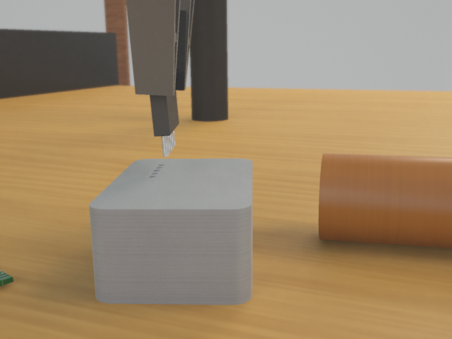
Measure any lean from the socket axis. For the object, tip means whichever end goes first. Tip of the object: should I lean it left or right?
Left.
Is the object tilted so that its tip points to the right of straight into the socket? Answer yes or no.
yes
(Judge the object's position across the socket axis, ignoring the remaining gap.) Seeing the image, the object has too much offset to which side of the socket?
The right
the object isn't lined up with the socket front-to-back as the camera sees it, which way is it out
back, away from the camera
